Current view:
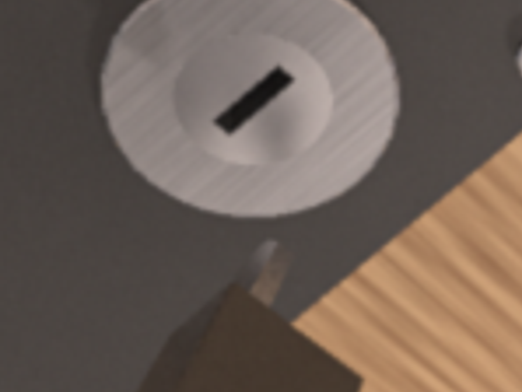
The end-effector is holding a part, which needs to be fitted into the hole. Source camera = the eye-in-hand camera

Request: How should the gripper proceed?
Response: Swing the part's tail end 13° right and 5° towards the camera, pivoting on its leading end. Twist it 5° clockwise, as seen from its tail end. Shift the part 3.3 mm left and 11.2 mm towards the camera. Then guide it straight in.
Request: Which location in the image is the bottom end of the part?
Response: (267, 254)
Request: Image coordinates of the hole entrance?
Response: (254, 100)
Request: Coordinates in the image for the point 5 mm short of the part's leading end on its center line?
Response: (250, 286)
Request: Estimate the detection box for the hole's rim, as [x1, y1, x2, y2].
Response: [211, 63, 296, 136]
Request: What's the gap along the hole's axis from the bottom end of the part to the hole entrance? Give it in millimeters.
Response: 10.0 mm
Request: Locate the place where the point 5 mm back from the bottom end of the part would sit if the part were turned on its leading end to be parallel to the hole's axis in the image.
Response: (264, 284)
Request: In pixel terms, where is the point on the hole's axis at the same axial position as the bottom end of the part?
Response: (245, 150)
